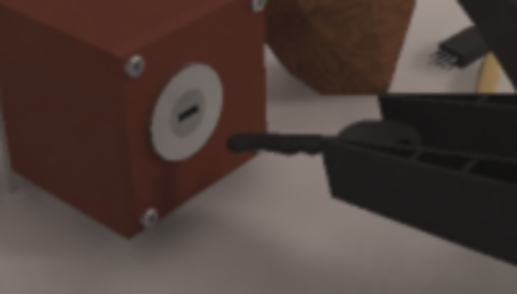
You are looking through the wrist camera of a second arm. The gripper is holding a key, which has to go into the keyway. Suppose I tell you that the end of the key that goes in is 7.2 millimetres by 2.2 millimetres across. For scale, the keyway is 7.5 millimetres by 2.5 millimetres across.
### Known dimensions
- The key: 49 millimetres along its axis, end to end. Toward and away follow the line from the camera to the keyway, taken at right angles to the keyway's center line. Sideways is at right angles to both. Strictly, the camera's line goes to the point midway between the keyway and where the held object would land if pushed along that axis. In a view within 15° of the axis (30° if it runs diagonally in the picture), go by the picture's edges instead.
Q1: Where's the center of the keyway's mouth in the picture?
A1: (188, 113)
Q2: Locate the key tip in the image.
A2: (227, 143)
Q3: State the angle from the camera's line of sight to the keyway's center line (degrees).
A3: 52
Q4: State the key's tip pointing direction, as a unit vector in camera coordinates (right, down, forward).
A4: [-0.98, -0.01, 0.18]
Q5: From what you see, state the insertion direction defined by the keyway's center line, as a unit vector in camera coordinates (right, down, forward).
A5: [-0.75, -0.27, 0.61]
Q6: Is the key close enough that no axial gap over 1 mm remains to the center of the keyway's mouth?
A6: no
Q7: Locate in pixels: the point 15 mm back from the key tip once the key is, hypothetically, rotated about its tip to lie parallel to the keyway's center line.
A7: (272, 164)
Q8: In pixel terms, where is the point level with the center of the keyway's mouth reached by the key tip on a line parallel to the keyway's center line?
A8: (193, 127)
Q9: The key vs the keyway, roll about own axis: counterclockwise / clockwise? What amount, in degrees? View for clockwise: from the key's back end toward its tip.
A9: Can't tell exactly from this view: probably between 14 degrees clockwise and 21 degrees counterclockwise. I'd look again from closer, or from another side.
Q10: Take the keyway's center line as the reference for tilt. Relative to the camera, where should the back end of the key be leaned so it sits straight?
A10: Toward the camera
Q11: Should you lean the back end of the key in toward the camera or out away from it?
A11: toward
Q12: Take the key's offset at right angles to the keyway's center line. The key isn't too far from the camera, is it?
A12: Yes, it is.
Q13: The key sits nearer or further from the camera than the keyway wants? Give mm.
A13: Further, 4.7 mm.
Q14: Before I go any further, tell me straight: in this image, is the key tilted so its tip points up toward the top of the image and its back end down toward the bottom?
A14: No
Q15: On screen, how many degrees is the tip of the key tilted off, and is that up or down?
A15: 22°, down
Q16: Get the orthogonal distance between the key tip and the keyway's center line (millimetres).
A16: 5.4
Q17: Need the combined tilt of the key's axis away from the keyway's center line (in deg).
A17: 32
